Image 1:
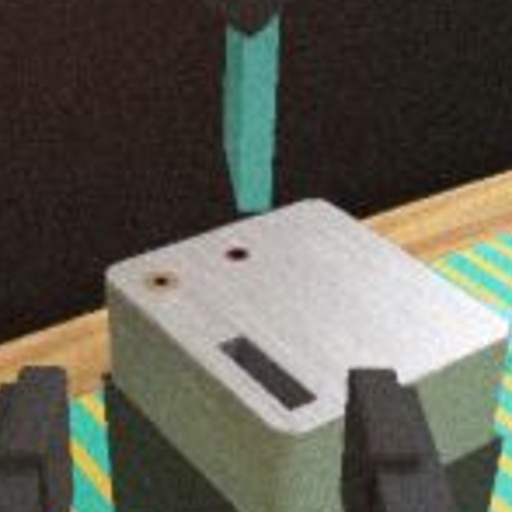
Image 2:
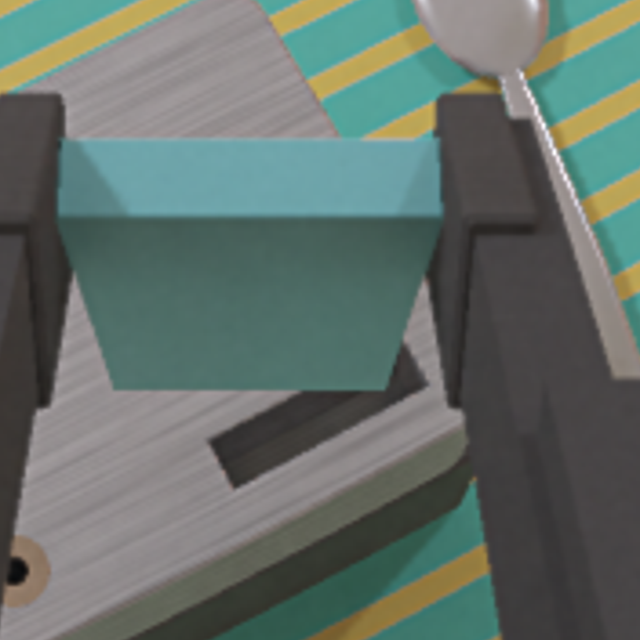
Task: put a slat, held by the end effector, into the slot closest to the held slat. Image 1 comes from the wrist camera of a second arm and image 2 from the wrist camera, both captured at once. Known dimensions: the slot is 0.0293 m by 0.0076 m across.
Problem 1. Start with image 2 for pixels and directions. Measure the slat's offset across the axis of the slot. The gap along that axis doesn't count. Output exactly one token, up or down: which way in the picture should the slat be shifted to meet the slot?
up
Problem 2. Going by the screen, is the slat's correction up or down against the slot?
The correction is up on the screen.
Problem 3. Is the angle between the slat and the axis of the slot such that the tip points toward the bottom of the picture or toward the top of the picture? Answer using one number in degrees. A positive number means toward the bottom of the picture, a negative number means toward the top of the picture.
1
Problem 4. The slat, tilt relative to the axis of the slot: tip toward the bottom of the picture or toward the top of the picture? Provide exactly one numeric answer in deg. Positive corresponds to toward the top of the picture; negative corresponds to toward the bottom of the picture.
-1
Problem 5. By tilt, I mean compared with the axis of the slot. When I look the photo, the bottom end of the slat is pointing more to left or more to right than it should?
left
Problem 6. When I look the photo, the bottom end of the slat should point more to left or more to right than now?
right
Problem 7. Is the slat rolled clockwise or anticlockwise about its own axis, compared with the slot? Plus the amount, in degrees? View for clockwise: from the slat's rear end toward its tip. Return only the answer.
clockwise, 28°
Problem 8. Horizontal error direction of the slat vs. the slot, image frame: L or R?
L
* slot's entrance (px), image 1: (265, 370)
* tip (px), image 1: (245, 175)
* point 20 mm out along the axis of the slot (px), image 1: (266, 296)
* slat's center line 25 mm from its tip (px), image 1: (249, 67)
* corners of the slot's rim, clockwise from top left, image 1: (215, 344), (241, 334), (317, 398), (290, 410)
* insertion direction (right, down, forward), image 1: [0.01, 0.79, 0.62]
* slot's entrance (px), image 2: (319, 413)
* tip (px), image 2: (249, 362)
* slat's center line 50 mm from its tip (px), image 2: (249, 194)
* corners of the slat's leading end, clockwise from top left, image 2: (115, 332), (383, 333), (384, 390), (113, 390)
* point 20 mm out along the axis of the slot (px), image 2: (316, 379)
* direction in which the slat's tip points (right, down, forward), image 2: [0.00, 0.39, 0.92]
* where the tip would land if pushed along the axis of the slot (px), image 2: (268, 443)
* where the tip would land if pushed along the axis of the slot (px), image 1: (243, 354)
